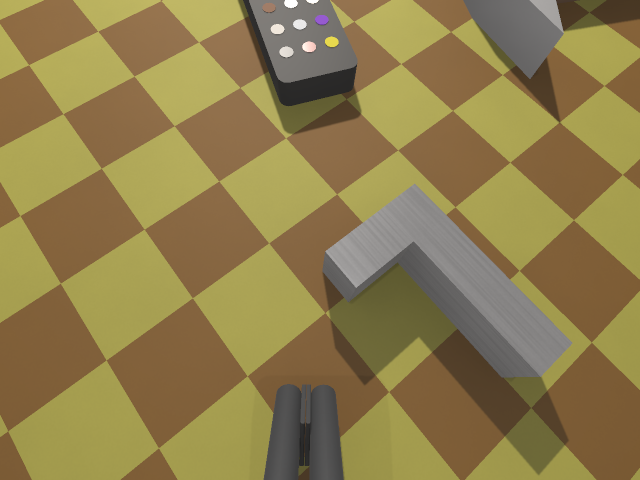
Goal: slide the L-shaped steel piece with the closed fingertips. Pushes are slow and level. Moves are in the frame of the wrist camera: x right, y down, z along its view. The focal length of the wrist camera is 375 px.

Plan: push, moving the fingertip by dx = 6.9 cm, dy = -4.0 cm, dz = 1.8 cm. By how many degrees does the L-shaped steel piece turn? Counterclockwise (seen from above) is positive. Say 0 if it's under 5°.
30

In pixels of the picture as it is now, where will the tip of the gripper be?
(471, 289)
